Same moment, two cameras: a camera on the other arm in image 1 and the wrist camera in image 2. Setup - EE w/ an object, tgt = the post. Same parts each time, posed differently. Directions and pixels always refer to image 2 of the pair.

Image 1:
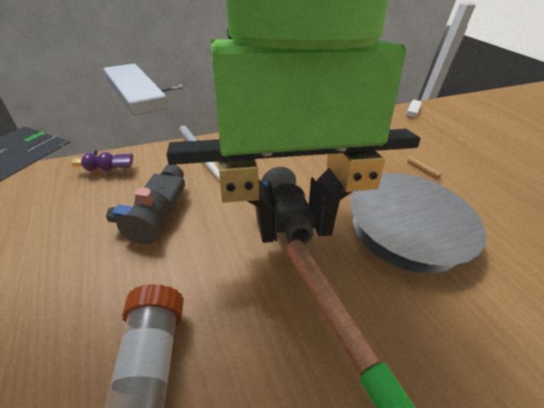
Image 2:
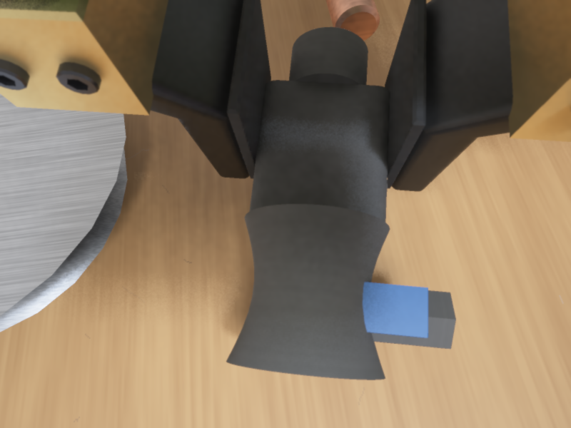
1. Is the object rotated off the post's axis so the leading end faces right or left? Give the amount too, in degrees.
Right, 17°

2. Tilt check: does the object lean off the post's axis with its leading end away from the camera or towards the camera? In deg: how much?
Towards, 6°

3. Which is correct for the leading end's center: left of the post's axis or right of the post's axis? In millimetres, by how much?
Left, 6.4 mm

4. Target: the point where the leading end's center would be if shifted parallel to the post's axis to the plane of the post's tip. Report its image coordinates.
[325, 34]

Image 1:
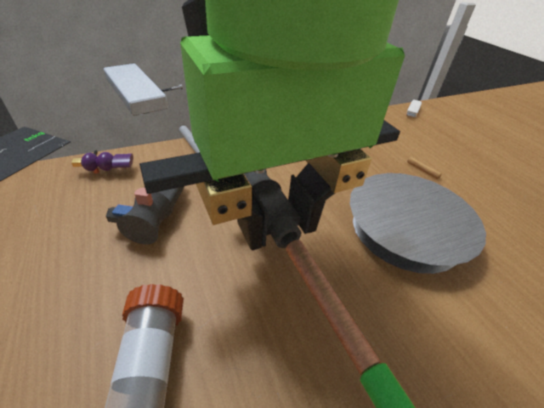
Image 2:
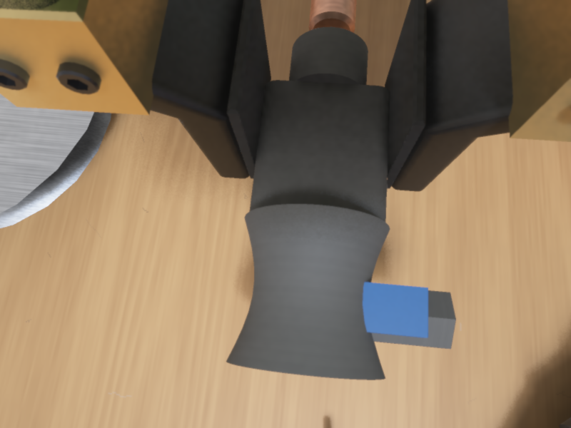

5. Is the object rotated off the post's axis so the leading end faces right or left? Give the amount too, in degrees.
0°

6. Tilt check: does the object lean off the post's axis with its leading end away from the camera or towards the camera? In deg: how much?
0°

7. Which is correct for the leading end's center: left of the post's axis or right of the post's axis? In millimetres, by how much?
0.0 mm

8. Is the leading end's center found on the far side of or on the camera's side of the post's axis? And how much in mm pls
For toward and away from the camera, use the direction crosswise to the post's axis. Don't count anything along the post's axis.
0.0 mm

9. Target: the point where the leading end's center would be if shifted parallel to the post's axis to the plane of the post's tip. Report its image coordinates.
[331, 31]

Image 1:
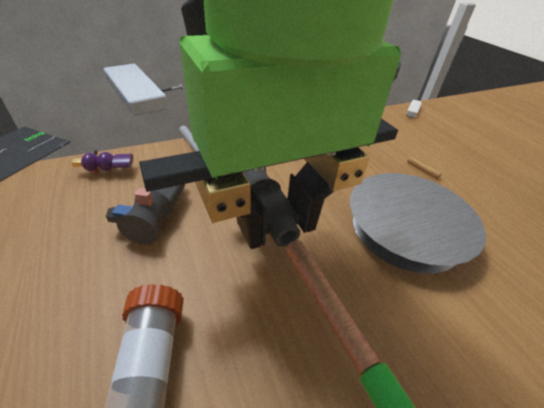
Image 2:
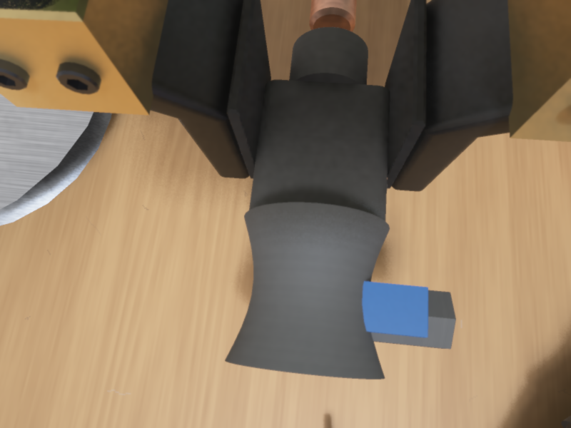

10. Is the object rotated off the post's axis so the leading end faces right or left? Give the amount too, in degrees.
0°

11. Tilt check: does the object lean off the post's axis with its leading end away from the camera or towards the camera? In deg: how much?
0°

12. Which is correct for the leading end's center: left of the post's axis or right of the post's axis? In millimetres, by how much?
0.0 mm

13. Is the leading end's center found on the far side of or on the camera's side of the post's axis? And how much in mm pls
Far side, 0.1 mm

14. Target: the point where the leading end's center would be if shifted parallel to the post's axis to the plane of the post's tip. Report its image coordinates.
[332, 28]

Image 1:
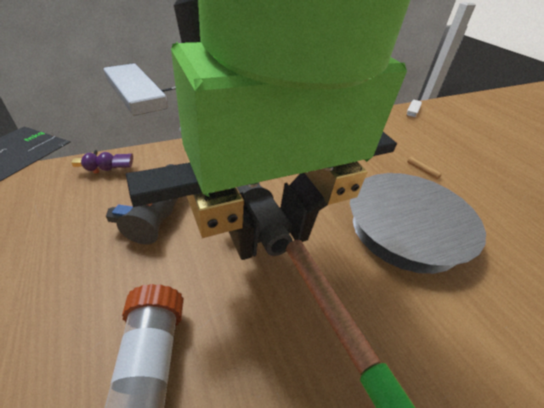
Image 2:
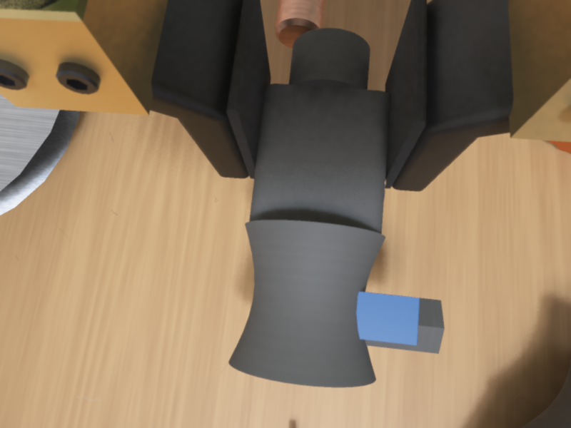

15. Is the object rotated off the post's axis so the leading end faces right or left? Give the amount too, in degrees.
0°

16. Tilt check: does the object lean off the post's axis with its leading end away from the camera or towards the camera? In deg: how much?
Towards, 4°

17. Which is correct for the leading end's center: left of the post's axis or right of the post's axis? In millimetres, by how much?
Right, 6.5 mm

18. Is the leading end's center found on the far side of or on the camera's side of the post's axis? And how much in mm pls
Camera's side, 0.2 mm

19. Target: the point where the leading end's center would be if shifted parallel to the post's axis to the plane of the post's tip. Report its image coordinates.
[332, 40]

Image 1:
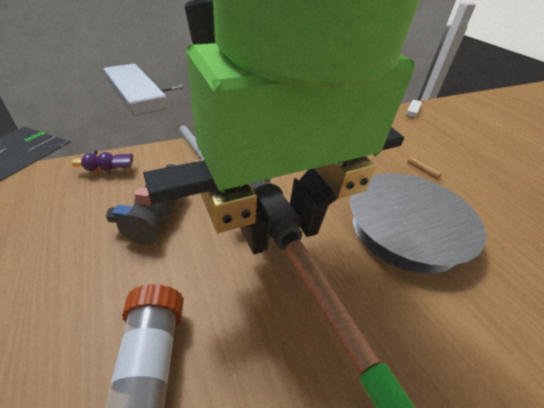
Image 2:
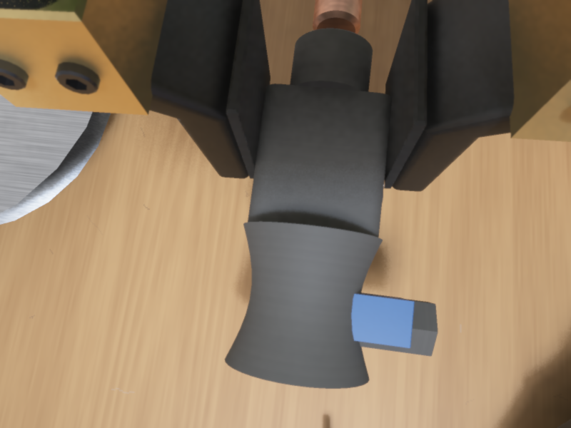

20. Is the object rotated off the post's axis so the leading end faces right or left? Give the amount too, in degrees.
Right, 1°

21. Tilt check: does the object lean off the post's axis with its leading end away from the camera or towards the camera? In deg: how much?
Towards, 5°

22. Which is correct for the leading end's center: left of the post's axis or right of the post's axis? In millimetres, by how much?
Left, 0.1 mm

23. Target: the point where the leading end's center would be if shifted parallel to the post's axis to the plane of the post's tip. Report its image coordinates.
[335, 30]
